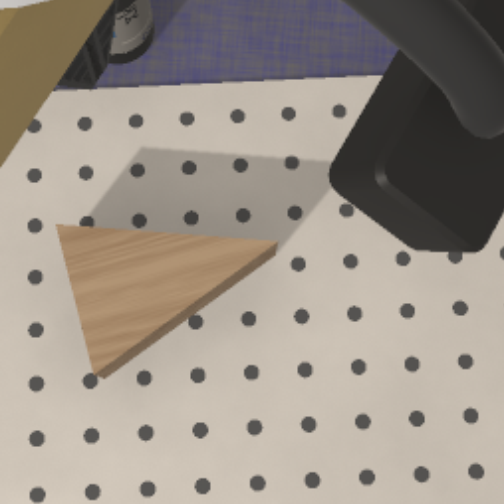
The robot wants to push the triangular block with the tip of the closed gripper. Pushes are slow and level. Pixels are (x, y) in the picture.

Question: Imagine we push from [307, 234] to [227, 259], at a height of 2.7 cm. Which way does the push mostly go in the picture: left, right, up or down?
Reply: left

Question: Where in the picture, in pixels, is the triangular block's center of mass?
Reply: [146, 285]

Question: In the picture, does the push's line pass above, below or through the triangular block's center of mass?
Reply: Through it

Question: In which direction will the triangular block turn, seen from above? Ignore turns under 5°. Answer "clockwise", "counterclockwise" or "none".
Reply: none
